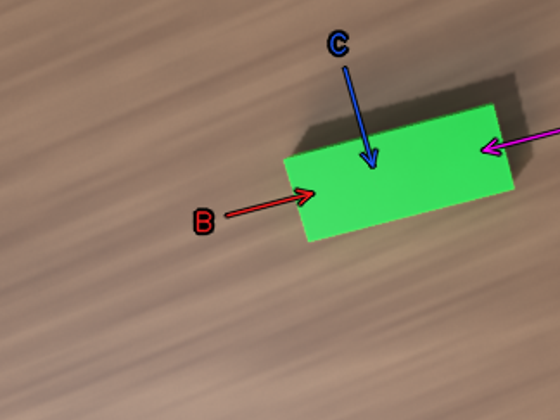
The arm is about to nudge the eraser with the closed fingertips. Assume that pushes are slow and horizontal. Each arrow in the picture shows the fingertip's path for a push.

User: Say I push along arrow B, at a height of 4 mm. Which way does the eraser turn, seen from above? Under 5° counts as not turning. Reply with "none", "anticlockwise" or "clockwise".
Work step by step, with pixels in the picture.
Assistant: The push goes from [226, 215] to [311, 193].
In the picture, it goes mostly right.
The center of mass is at [401, 171].
The push's line passes through the center of mass.
Pushing right, through the center of mass, slides it with almost no turn.
Answer: none
